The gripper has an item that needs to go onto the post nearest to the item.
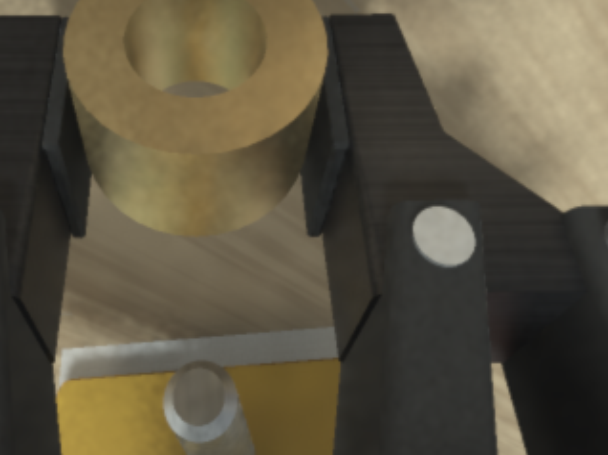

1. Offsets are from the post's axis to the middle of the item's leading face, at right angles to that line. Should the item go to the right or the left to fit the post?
It should go to the left.

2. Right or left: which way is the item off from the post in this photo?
It's off to the right.

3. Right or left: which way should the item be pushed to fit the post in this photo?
It should be pushed to the left.

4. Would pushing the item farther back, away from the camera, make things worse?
Yes

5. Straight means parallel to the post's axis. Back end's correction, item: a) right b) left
b

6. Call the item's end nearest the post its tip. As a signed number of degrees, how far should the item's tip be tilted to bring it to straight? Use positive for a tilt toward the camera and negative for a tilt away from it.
+6°

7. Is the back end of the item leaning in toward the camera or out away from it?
toward
